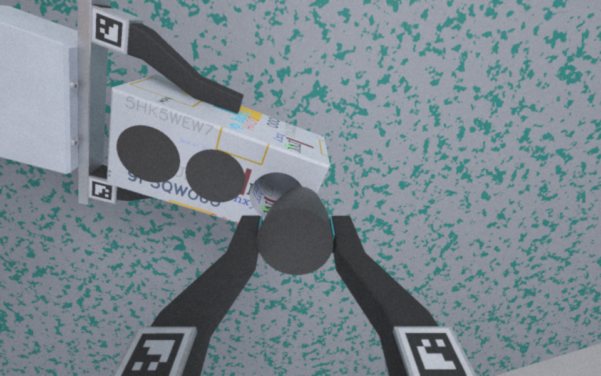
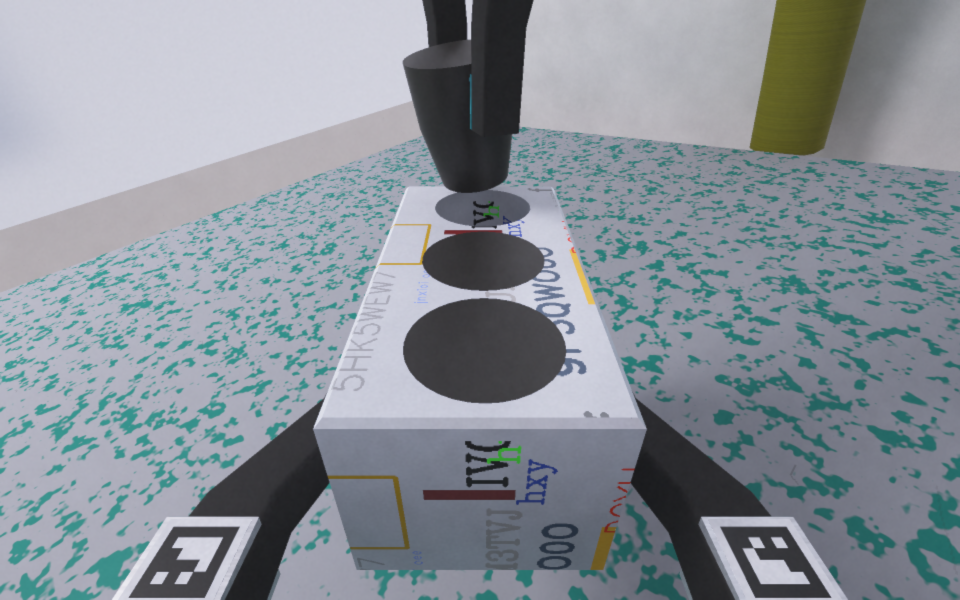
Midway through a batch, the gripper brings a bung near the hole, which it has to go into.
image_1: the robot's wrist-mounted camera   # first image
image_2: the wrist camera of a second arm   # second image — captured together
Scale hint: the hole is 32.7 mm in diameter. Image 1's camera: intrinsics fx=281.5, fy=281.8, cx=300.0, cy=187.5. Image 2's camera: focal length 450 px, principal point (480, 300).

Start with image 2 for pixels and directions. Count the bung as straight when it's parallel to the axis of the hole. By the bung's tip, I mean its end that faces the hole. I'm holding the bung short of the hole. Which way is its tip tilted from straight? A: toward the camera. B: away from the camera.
B
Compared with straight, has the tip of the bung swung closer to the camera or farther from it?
farther
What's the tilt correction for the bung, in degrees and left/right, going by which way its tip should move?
7.6° left
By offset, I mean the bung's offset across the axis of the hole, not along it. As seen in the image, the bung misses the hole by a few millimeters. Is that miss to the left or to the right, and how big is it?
To the left, 2.6 mm
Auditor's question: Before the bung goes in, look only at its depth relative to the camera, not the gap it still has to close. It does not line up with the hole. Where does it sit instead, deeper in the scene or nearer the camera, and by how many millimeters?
Deeper in the scene, 13.8 mm
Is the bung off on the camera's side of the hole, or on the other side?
the other side
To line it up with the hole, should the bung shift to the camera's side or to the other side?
the camera's side
